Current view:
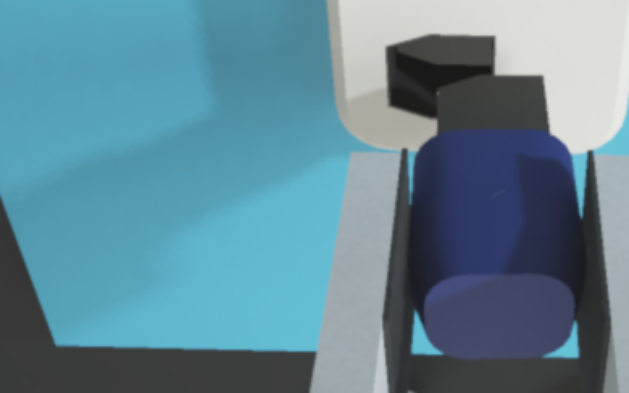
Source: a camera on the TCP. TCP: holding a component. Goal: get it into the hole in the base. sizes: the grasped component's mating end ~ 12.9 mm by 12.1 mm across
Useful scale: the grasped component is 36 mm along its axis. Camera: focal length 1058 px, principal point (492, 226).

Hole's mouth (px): (440, 78)
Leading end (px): (490, 115)
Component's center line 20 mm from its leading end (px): (494, 217)
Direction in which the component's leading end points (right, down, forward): [-0.03, -0.64, 0.76]
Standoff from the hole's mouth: 6.6 mm
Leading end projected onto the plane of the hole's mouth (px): (490, 85)

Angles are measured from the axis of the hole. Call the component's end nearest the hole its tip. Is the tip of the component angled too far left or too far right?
Too far left

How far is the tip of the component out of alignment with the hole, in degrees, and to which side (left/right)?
2 degrees, left

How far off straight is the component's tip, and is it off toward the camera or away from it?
2°, away from the camera

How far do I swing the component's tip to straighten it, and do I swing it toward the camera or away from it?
2°, toward the camera

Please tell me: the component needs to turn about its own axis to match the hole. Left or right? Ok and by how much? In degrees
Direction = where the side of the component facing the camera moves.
1° right

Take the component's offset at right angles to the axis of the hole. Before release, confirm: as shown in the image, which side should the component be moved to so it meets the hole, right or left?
Left

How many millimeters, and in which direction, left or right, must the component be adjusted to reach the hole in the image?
6.5 mm, left

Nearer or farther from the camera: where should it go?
nearer

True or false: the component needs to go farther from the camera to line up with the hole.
False
